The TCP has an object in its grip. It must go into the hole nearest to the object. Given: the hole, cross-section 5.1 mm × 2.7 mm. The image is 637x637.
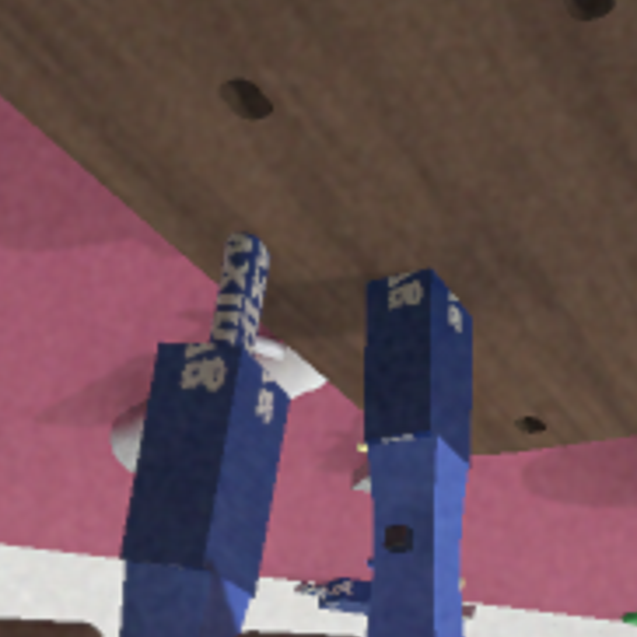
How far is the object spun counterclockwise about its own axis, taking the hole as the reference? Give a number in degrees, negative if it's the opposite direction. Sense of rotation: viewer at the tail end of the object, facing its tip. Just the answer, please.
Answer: -9

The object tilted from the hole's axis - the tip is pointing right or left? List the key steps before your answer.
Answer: Tip at (249, 245)
20 mm back along its center line: (198, 532)
If it were straight, that would be at (240, 529)
The difference has a component of 42.3 px left
At about 15.12 px/mm, that's 42.3 / 15.12 = 2.8 mm
Its tail end leans asin(2.8 / 20) = 8° that way, so its tip points right
Final answer: Right

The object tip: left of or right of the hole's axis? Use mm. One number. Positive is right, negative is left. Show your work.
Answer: Tip at (249, 245), hole at (245, 100)
Gap along the axis ≈ 10.0 mm
Pushed straight in, it lands at (254, 111)
Its miss has a component of 8.8 px right
Scale that way ≈ 14.61 px/mm
Offset = 8.8 / 14.61 = 0.6 mm
Final answer: 0.6

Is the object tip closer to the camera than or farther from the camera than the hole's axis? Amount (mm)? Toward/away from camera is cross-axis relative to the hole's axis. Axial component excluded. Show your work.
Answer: Tip at (249, 245), hole at (245, 100)
Gap along the axis ≈ 10.0 mm
Pushed straight in, it lands at (254, 111)
Its miss has a component of 11.4 px farther from the camera
Scale that way ≈ 8.45 px/mm
Offset = 11.4 / 8.45 = 1.3 mm
Final answer: 1.3 mm farther

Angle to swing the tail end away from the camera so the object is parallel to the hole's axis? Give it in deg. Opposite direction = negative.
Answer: -6

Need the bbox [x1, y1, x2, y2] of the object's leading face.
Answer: [228, 232, 270, 259]

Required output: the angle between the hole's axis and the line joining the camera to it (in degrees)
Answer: 57

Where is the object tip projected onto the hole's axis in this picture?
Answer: (241, 236)
